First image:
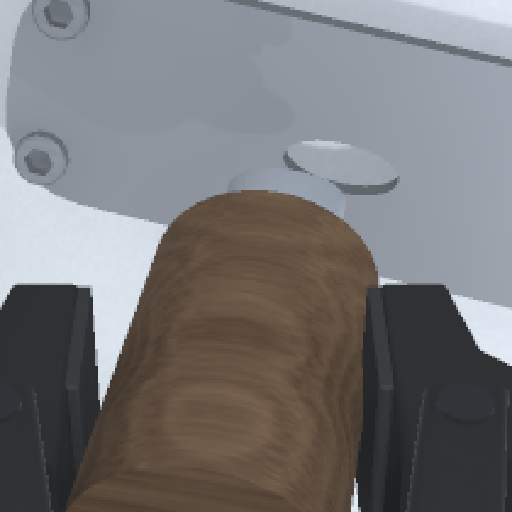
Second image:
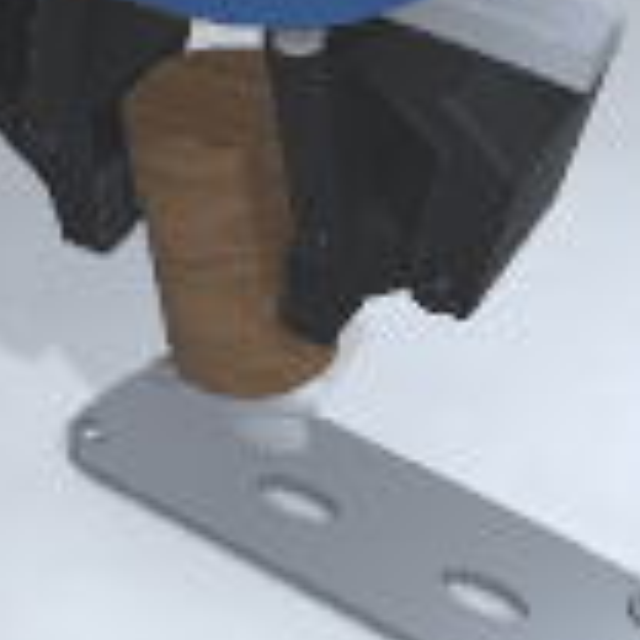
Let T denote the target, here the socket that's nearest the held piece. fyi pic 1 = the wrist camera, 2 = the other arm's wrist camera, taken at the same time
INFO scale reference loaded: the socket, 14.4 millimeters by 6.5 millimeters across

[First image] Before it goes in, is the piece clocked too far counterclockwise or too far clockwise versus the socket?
counterclockwise

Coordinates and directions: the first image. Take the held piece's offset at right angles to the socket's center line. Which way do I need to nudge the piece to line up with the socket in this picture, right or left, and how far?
Right, 5.5 mm

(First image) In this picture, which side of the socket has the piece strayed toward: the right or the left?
It has strayed toward the left.

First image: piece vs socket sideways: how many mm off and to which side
5.5 mm, left

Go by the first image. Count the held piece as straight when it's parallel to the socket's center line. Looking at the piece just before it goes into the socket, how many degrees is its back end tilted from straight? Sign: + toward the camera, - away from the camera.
-8°

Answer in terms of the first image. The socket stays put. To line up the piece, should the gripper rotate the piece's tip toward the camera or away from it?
Rotate the tip 8° away from the camera.

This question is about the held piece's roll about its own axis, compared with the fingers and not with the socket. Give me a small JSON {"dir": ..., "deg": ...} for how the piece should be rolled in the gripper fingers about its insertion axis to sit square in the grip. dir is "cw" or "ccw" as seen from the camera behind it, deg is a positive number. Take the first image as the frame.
{"dir": "ccw", "deg": 4}

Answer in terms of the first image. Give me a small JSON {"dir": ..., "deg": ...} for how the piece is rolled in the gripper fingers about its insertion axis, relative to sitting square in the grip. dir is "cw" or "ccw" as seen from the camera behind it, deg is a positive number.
{"dir": "cw", "deg": 4}

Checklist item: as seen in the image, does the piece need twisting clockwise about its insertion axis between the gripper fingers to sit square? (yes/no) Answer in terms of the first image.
No
